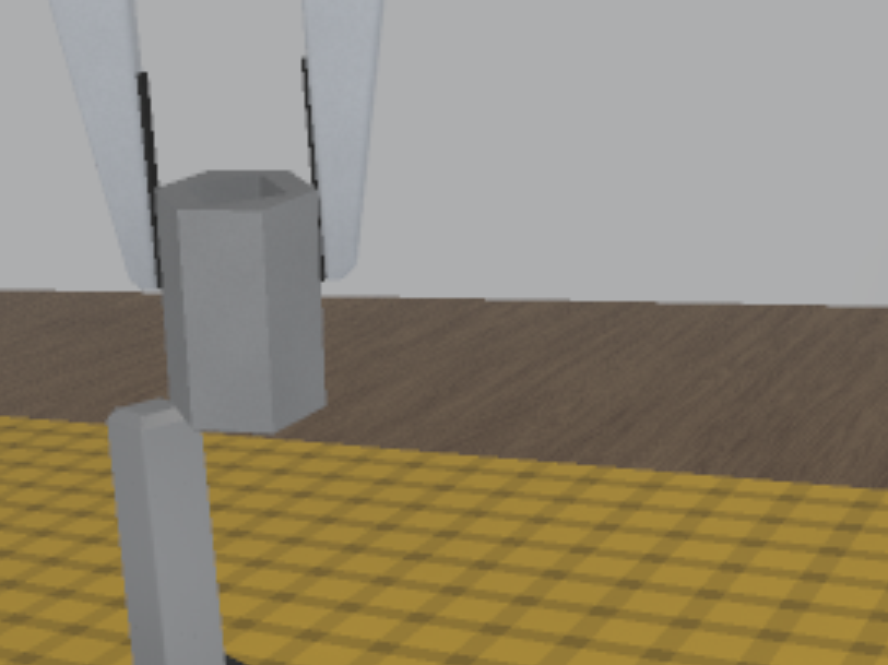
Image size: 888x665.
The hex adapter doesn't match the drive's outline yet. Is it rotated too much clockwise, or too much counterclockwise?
It's rotated too much clockwise.

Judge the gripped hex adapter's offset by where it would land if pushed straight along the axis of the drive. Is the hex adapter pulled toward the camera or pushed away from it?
pulled

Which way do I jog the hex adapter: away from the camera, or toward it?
away

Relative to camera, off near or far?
Near

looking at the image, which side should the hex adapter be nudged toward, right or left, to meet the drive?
left

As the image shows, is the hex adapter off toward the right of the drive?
Yes

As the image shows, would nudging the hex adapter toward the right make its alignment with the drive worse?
Yes

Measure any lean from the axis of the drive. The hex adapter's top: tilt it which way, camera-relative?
Away from the camera.

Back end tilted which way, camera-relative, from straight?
Toward the camera.

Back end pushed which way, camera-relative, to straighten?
Away from the camera.

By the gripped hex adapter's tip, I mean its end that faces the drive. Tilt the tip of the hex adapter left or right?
Right
